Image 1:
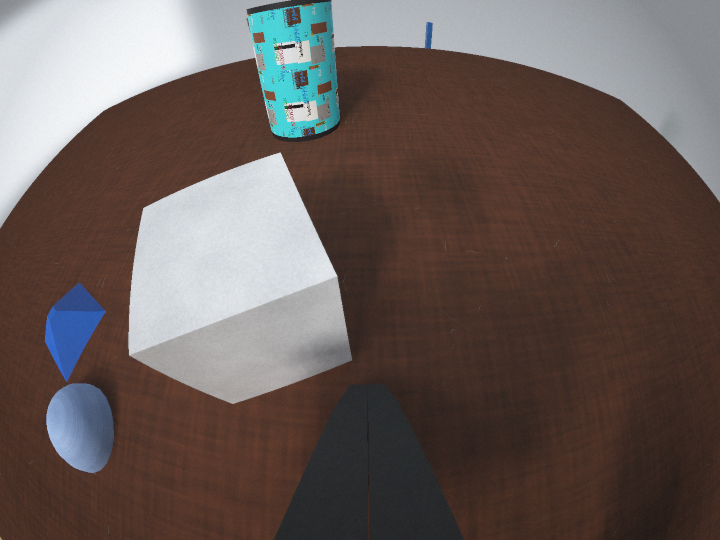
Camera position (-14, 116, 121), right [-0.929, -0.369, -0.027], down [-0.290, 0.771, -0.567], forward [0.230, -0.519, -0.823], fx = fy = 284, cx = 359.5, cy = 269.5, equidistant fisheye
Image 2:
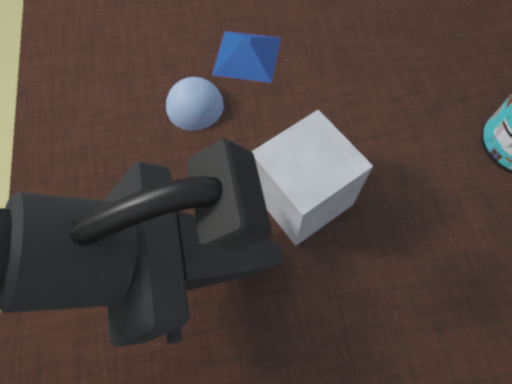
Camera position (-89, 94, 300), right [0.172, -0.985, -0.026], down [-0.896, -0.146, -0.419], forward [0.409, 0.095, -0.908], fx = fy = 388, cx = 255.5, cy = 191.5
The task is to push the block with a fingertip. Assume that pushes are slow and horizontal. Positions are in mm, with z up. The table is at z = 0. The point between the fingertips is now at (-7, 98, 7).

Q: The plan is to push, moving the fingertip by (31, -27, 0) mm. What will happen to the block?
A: It slides, and turns counterclockwise by about 25° (seen from above).

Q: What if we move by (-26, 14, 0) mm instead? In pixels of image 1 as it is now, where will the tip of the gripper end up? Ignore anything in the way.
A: (419, 445)

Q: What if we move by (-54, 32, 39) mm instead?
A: (514, 527)

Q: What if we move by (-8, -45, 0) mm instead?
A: (419, 305)
